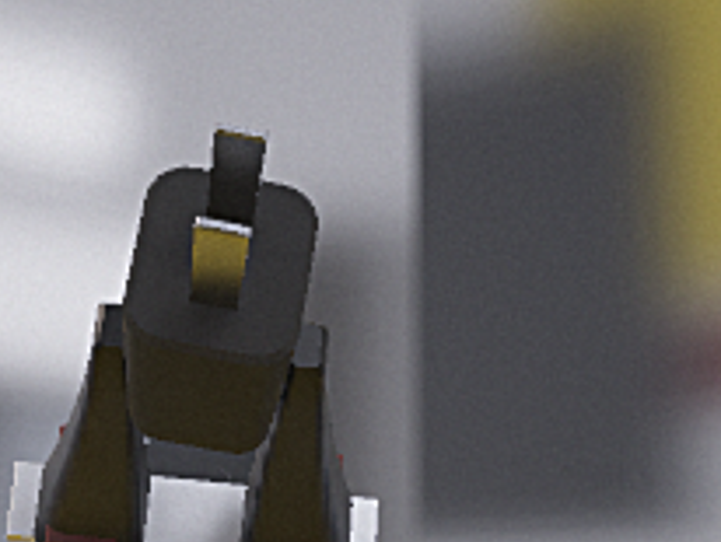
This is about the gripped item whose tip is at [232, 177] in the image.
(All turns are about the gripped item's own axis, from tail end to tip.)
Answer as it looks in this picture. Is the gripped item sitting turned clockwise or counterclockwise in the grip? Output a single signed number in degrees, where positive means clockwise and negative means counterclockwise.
4.6

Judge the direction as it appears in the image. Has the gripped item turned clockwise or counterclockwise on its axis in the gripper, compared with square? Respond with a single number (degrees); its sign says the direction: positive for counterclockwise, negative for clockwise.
-4.6
